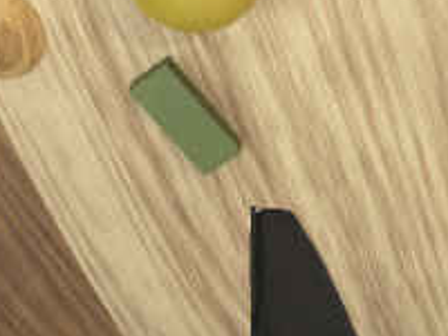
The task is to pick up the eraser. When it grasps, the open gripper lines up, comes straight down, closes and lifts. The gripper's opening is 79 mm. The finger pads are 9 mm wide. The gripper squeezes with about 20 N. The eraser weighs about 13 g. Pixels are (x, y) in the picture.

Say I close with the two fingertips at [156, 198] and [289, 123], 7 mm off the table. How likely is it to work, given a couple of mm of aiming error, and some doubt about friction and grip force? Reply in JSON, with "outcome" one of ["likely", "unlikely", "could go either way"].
{"outcome": "could go either way"}
